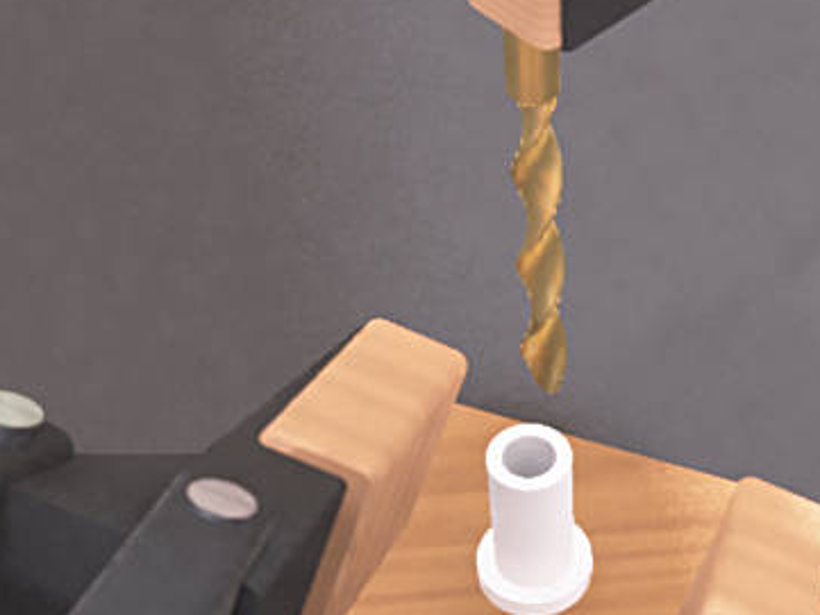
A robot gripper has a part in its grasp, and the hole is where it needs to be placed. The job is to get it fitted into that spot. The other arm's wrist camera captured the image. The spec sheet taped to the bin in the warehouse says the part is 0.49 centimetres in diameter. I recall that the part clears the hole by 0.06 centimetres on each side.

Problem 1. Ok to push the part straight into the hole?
Not yet. Move the part 2.0 mm left and 1.7 mm towards the camera. Then push it straight in.
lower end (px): (544, 377)
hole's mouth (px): (529, 456)
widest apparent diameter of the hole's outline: 57 px
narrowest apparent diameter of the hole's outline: 43 px
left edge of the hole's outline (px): (500, 458)
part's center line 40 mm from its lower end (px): (532, 79)
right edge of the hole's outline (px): (557, 455)
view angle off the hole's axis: 39.0 degrees
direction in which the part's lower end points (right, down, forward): [-0.07, 0.64, 0.76]
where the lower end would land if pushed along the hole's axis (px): (547, 443)
